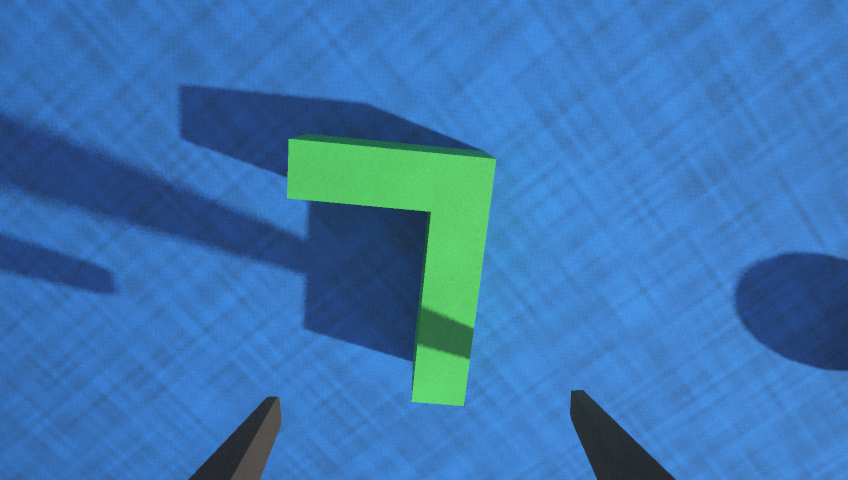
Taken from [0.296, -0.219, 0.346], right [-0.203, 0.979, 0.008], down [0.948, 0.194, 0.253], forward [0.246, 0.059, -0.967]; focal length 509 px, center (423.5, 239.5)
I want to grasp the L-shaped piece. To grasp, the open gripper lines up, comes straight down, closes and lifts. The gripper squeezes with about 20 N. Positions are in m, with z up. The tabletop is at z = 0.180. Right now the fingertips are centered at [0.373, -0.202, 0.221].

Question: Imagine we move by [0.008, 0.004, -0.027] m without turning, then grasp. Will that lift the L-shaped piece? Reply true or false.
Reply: true

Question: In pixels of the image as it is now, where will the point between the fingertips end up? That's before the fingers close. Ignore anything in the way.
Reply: [430, 381]

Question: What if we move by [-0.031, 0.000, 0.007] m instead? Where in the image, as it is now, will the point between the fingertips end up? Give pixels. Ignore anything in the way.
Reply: [451, 313]

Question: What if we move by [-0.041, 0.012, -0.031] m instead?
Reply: [487, 244]

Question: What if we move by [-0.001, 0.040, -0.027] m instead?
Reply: [542, 377]
